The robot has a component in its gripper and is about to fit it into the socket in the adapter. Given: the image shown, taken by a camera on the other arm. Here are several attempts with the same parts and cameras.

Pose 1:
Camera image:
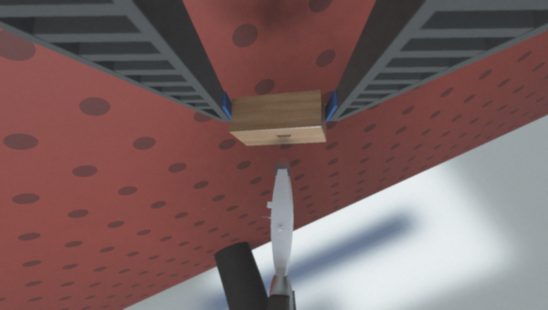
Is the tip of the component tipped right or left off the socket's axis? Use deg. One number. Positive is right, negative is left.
0
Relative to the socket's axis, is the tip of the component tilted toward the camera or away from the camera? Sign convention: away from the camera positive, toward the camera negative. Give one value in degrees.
0
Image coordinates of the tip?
x=283, y=157
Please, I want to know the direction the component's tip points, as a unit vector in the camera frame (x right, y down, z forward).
[0.03, -0.97, 0.24]

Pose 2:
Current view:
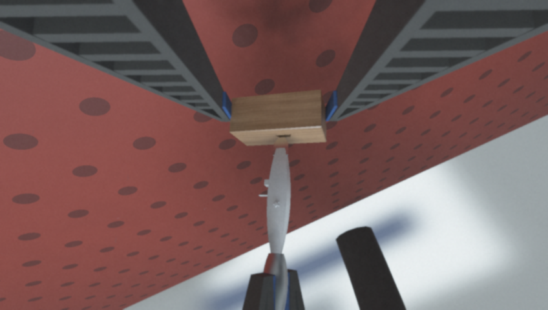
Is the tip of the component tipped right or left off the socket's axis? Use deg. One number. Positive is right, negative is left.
+2
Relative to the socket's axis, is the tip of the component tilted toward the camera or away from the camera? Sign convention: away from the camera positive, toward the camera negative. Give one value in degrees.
+7
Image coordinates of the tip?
x=282, y=138
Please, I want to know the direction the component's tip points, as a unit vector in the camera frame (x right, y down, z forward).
[0.06, -0.93, 0.35]

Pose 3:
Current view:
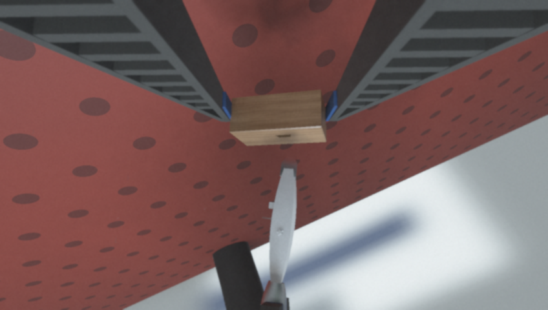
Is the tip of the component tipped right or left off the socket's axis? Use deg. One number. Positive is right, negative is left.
+6
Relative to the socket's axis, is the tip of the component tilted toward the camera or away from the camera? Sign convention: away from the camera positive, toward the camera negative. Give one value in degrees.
-2
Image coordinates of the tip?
x=291, y=156
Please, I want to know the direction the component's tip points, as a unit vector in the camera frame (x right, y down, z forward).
[0.12, -0.97, 0.20]
